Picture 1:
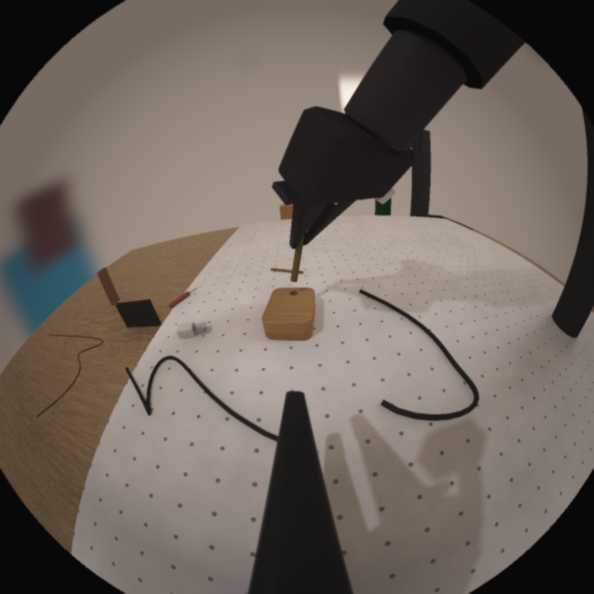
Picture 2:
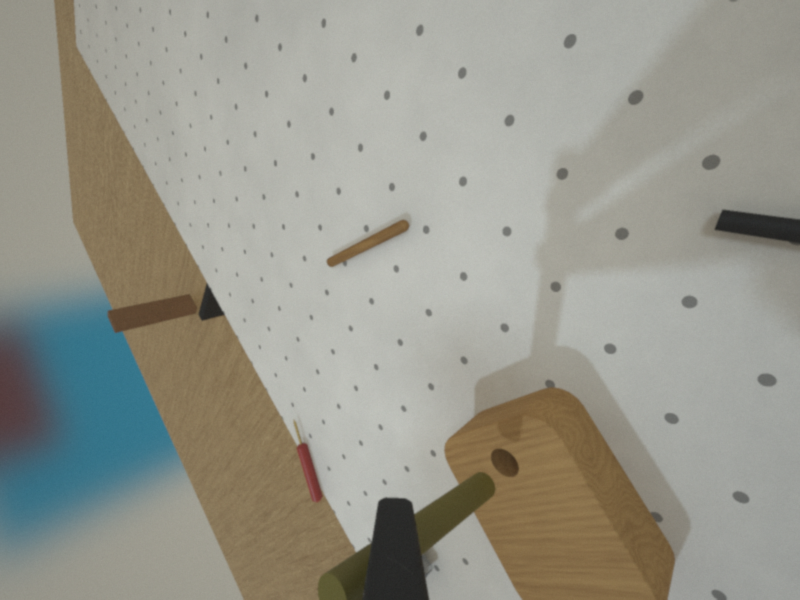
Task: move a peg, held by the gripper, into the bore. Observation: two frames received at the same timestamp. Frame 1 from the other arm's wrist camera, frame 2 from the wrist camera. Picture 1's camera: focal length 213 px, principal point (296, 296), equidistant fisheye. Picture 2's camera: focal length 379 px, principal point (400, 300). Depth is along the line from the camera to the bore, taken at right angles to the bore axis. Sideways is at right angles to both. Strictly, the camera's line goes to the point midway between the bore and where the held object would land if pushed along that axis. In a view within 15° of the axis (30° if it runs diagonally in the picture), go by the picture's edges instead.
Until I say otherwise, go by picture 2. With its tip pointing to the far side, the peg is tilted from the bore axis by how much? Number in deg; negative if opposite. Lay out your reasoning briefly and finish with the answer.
If it were straight, the peg would be seen about 49° from end-on
It's seen about 33° from end-on
Its back end leans 49 - 33 = 16° to the near side, so its tip points to the far side
=> 16
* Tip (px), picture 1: (293, 281)
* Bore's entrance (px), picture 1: (293, 293)
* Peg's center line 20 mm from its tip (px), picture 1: (296, 264)
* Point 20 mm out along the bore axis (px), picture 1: (292, 278)
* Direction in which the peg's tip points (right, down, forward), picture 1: [-0.15, 0.92, 0.36]
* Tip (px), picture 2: (483, 485)
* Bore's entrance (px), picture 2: (504, 462)
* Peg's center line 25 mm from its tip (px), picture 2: (441, 516)
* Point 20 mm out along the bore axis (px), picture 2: (474, 497)
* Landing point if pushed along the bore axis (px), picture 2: (506, 459)
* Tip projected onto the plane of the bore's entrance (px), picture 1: (294, 292)
